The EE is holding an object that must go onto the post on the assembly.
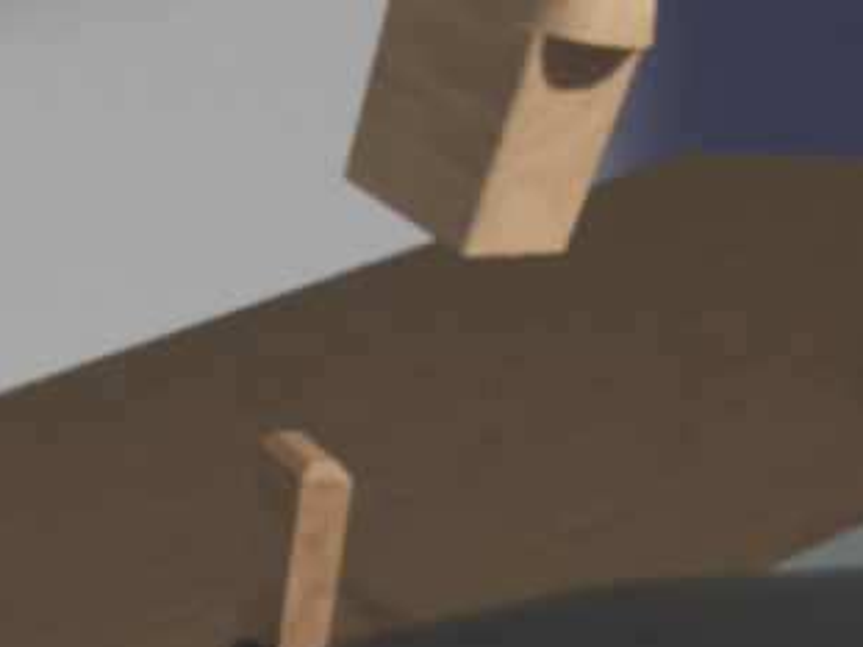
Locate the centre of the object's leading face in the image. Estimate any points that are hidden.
(449, 214)

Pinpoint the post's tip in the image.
(305, 446)

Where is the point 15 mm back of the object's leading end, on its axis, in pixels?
(496, 65)

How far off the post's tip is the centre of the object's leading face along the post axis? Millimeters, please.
27.3 mm

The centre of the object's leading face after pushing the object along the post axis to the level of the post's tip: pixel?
(406, 455)

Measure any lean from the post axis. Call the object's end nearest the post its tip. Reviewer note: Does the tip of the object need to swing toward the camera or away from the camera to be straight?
The tip needs to swing 10.5° toward the camera.

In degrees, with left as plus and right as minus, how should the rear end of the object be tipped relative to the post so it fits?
+7.3°

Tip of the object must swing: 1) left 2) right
2

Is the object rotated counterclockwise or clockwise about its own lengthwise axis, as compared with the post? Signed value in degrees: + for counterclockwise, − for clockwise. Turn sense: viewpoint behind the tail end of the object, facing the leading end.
13.0
